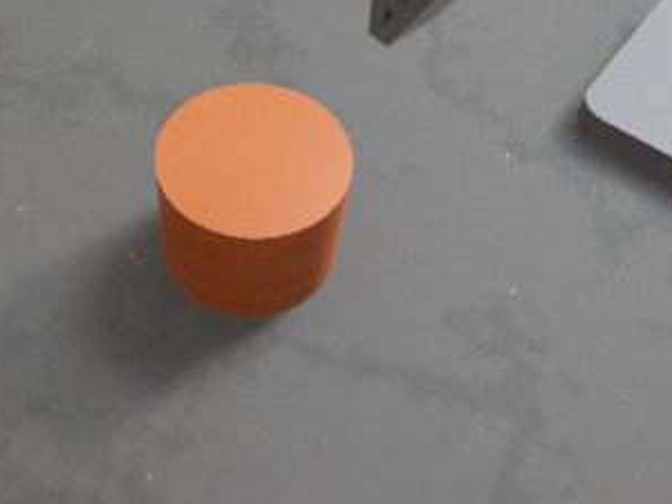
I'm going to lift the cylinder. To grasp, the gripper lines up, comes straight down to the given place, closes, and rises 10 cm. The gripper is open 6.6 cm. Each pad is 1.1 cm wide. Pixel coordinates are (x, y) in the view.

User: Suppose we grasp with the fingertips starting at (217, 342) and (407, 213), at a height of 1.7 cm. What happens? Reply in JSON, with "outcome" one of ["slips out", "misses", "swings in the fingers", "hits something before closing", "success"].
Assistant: {"outcome": "slips out"}
